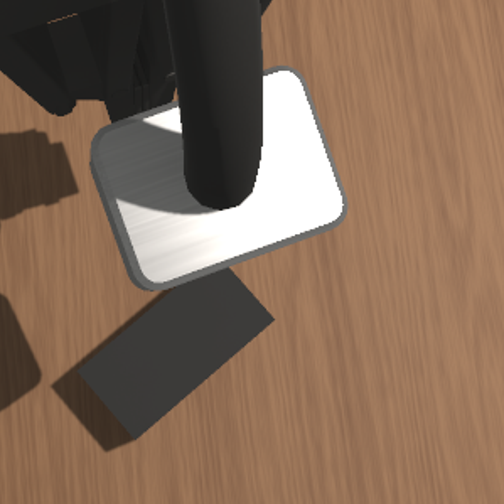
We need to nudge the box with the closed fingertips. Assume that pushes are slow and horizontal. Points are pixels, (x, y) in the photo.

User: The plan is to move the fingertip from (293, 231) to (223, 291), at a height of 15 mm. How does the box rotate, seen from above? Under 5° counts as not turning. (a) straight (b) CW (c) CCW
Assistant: a
